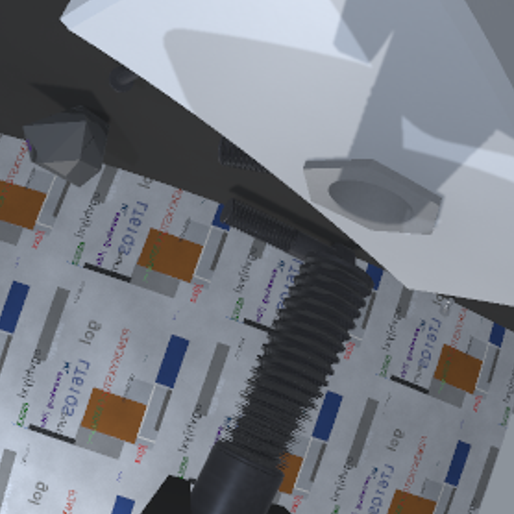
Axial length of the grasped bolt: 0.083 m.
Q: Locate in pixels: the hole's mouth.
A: (370, 202)
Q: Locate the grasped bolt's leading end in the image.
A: (340, 268)
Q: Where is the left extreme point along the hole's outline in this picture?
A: (328, 188)
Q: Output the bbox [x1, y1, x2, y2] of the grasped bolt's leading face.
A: [308, 250, 372, 286]
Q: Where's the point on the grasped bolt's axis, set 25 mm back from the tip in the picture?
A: (288, 378)
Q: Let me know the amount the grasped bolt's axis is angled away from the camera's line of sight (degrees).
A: 73
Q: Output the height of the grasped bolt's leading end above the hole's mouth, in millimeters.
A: 11.5
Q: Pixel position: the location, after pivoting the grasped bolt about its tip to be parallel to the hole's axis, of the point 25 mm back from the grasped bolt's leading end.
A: (302, 384)
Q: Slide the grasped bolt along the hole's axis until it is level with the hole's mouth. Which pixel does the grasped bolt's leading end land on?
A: (356, 219)
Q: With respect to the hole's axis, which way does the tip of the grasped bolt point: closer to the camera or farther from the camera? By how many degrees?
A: 1° farther
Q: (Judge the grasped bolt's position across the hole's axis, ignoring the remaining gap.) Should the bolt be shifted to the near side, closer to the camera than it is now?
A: Yes
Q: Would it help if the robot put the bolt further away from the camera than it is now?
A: No
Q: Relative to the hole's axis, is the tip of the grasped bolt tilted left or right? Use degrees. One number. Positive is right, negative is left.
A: 7
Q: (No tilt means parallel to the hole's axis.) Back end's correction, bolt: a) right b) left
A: a
